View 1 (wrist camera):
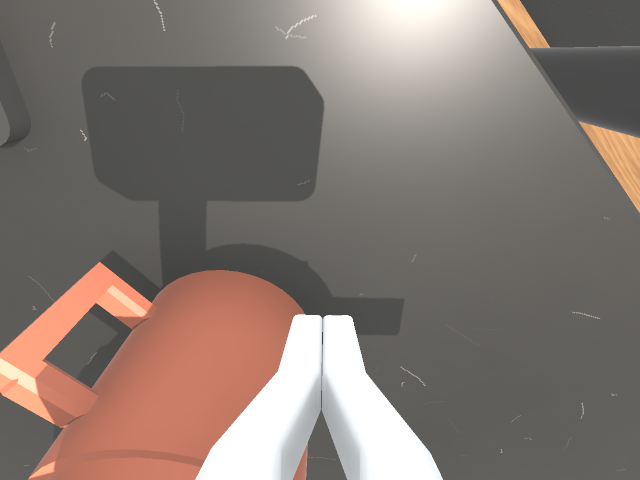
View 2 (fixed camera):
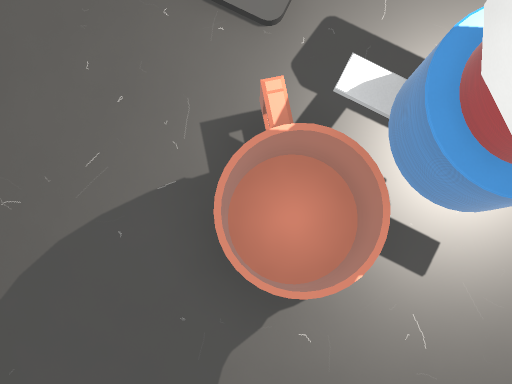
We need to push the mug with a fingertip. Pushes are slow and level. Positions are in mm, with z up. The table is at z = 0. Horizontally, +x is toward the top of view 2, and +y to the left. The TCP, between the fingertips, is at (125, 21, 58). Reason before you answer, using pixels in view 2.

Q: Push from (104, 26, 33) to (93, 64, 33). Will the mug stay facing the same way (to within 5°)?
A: Center of mass: (293, 205)
Path: (412, 196) to (343, 218)
Looking along the push, its line passes 15 mm left of the center of mass.
Pushing on the left turns it clockwise.
Answer: No.
